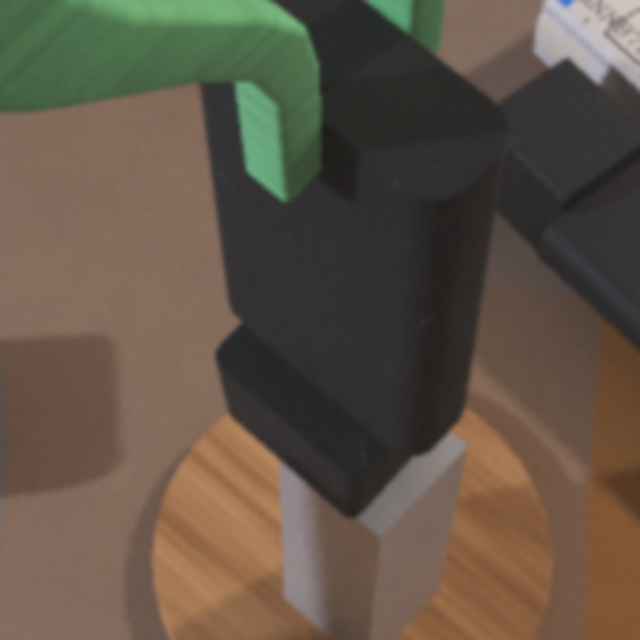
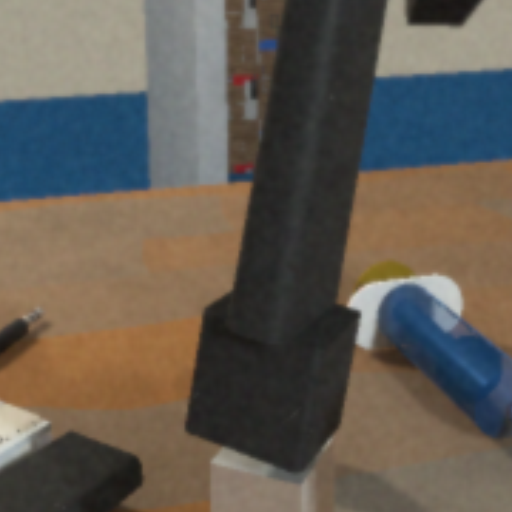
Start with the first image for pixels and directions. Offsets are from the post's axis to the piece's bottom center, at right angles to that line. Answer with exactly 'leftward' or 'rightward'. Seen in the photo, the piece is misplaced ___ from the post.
leftward

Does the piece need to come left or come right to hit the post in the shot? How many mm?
Right, 4 mm

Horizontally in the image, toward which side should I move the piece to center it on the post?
The right.

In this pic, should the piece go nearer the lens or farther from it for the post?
Nearer

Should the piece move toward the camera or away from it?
toward

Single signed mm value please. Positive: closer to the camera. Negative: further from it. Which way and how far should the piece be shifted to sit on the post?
3

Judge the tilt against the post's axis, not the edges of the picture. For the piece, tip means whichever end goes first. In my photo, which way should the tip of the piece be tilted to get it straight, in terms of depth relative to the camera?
Toward the camera

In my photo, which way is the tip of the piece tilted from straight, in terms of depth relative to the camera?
Away from the camera

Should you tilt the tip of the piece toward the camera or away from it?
toward
